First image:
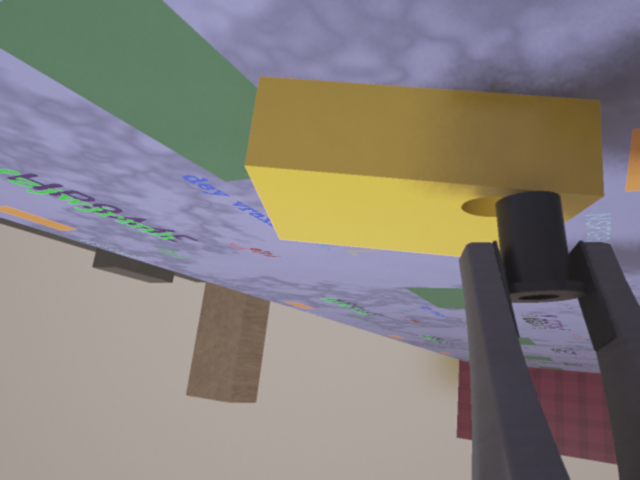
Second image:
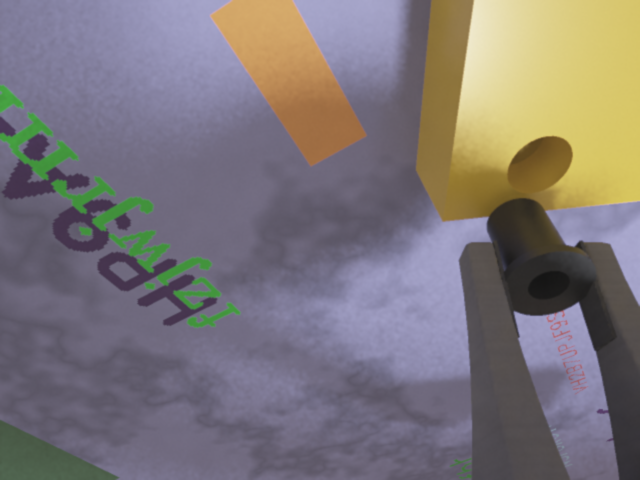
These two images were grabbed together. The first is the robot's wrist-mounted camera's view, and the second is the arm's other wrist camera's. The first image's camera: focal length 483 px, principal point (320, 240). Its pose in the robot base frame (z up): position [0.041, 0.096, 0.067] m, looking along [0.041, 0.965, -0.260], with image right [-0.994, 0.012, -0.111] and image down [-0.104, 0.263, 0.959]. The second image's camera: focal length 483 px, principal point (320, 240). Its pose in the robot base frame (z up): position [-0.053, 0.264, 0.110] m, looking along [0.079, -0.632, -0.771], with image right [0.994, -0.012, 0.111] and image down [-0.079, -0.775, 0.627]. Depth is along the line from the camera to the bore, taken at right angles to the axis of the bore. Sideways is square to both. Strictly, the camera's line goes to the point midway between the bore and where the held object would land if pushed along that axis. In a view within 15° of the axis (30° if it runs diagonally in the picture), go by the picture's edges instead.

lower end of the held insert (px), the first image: (527, 201)
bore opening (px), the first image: (491, 207)
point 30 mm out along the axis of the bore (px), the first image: (489, 330)
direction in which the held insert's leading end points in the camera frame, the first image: [0.00, -0.97, 0.26]
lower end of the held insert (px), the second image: (515, 221)
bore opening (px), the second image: (539, 165)
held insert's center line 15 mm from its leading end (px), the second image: (538, 265)
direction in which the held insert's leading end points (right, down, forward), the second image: [0.00, -0.63, 0.78]
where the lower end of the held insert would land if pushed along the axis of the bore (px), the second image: (510, 214)
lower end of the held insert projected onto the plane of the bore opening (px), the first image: (527, 189)
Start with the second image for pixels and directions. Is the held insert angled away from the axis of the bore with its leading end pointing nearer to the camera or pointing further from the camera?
further
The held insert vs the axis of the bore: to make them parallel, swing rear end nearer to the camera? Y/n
no
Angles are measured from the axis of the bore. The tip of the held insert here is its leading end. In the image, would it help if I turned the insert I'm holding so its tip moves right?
No
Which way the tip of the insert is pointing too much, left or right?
It points too much to the right.
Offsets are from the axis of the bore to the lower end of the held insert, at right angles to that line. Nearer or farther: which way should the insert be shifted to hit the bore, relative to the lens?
Nearer
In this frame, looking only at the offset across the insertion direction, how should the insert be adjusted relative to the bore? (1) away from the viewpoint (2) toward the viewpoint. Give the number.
2
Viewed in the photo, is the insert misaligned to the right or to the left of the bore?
Left
